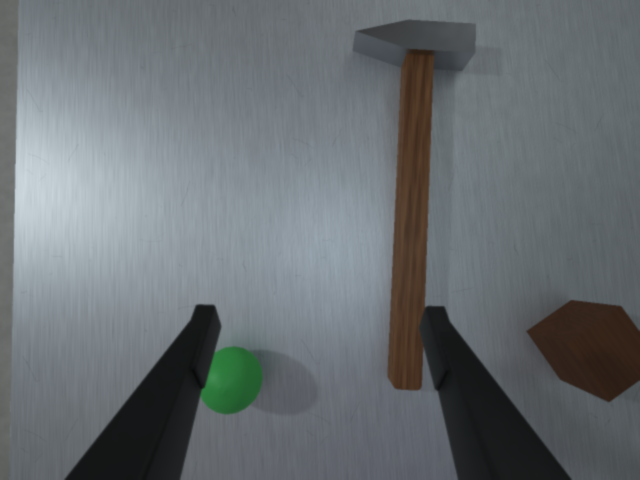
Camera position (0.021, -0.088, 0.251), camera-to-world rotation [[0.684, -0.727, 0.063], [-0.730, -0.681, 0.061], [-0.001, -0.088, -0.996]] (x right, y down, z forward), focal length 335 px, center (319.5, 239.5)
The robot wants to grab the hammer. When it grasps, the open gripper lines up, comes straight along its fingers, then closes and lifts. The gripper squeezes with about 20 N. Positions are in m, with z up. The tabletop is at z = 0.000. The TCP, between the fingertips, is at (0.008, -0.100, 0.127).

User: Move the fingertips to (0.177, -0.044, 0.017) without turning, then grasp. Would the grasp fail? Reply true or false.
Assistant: false

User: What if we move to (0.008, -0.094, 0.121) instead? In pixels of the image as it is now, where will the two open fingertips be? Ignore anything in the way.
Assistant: (212, 302) and (404, 303)

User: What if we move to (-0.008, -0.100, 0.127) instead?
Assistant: (187, 348) and (391, 349)
